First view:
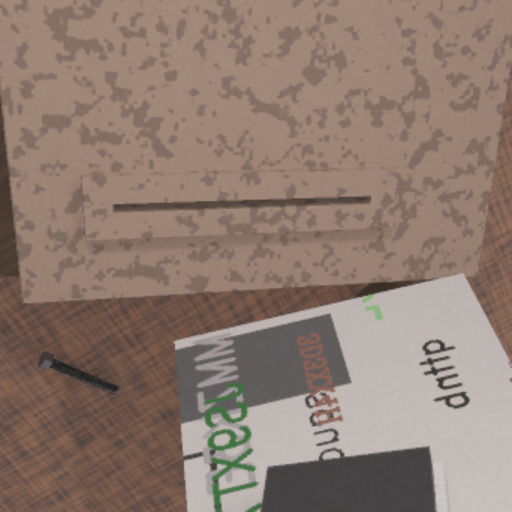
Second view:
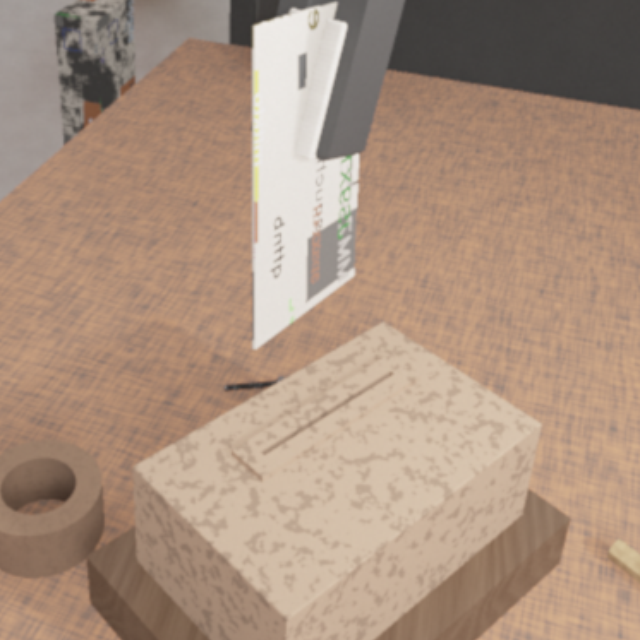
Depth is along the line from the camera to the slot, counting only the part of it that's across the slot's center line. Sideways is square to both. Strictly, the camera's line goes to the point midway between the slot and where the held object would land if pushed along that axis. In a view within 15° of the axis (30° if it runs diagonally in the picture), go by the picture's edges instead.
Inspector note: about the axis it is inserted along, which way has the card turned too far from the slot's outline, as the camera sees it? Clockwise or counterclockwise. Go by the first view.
counterclockwise
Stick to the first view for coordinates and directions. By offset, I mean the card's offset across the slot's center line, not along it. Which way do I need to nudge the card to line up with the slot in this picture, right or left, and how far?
Left, 1.8 mm
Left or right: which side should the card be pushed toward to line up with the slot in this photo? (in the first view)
left
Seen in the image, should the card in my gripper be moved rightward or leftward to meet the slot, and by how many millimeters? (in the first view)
Leftward, 1.8 mm
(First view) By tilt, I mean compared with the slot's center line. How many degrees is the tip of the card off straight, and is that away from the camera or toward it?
4.4°, toward the camera
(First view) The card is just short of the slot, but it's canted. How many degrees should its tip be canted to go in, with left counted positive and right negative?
+8.8°
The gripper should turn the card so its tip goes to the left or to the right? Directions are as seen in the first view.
So the tip goes to the left.
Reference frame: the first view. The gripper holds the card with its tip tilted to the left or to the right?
The tip is tilted to the right.
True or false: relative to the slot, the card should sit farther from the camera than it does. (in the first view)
False
